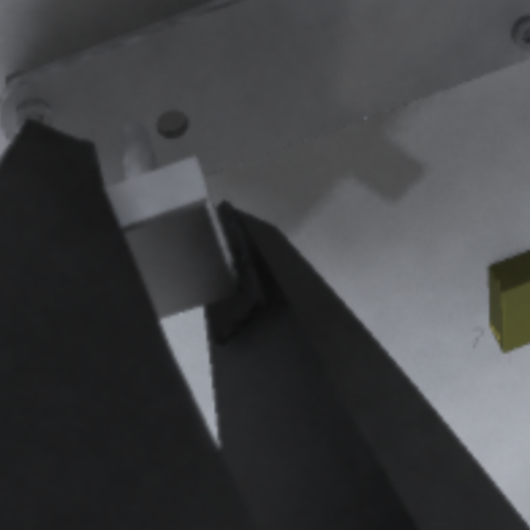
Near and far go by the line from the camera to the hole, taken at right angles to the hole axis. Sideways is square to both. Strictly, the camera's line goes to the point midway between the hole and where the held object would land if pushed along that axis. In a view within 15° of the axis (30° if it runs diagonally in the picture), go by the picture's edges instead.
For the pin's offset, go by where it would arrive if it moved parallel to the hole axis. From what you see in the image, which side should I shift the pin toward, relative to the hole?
The right

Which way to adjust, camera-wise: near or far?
Far.

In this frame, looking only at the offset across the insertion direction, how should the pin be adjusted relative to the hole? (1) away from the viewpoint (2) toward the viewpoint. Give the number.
1

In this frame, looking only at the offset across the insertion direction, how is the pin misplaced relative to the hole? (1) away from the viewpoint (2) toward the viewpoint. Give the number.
2
